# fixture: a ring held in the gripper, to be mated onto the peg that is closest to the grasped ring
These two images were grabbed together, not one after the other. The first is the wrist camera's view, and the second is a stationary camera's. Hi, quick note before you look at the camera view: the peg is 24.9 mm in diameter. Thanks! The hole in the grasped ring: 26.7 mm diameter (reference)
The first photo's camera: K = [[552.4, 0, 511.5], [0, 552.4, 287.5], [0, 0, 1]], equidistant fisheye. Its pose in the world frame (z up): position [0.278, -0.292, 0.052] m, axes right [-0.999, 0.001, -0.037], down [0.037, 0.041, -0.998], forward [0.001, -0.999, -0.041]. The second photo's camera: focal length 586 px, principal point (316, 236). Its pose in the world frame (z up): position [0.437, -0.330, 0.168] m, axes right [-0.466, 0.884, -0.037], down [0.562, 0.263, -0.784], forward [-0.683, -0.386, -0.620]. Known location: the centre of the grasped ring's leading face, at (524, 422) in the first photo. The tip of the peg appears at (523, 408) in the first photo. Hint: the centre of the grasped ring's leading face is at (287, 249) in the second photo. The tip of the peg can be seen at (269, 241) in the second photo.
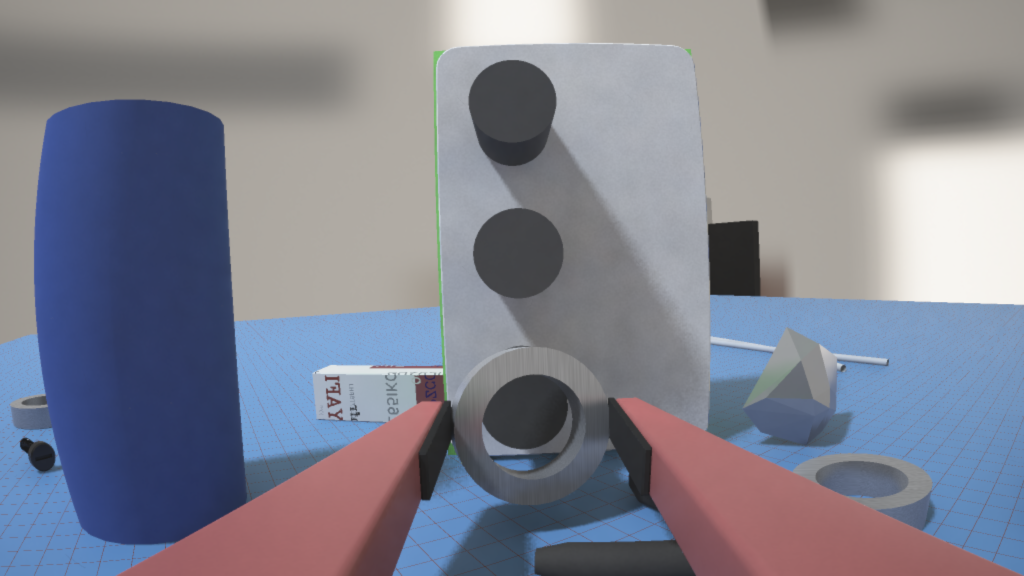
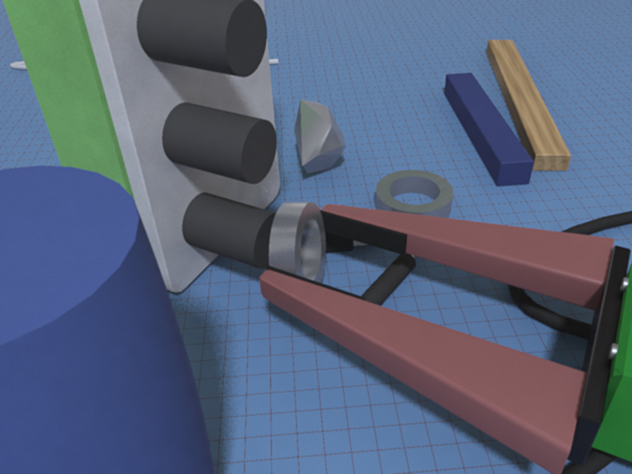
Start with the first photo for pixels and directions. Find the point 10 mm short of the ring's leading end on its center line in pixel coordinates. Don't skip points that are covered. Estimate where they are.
(534, 427)
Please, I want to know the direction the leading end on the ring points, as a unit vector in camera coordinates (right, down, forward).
[-0.21, 0.11, 0.97]
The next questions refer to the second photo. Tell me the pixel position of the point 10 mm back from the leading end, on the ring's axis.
(309, 250)
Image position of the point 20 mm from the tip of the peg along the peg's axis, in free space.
(310, 254)
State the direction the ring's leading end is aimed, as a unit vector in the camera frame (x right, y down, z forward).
[-0.95, -0.02, 0.31]
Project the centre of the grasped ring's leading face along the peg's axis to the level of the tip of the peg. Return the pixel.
(269, 244)
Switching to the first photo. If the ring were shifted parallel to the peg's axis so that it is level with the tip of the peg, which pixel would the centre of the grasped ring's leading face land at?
(524, 413)
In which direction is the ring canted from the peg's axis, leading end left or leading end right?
left
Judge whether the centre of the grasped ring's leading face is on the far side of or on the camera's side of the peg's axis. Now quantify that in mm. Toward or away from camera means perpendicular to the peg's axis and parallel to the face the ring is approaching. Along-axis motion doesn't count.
1.7 mm to the far side
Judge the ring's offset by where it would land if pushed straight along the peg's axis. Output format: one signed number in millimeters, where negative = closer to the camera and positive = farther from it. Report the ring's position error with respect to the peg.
1.7
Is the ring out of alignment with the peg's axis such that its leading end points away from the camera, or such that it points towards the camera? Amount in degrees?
8° away
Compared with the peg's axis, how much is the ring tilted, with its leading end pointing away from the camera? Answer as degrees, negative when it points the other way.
+8
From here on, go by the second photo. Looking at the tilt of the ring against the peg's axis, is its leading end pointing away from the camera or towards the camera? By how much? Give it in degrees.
3° towards
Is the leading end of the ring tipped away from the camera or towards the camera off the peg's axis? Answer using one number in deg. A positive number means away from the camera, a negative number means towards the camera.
-3
